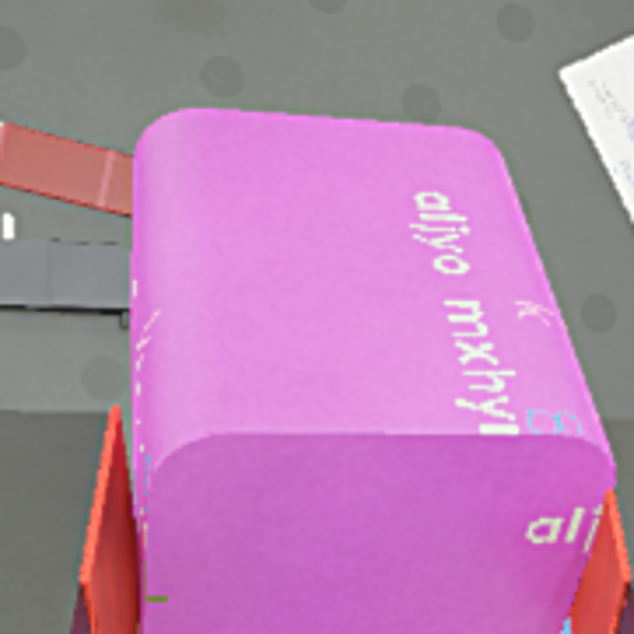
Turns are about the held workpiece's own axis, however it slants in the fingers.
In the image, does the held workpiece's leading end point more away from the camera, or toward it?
Away
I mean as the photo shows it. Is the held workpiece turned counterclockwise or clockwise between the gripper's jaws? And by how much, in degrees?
6 deg clockwise
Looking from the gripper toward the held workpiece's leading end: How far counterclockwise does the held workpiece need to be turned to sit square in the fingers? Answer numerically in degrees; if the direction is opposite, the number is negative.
6
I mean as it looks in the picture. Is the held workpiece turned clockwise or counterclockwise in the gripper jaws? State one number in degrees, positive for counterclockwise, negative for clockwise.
-6
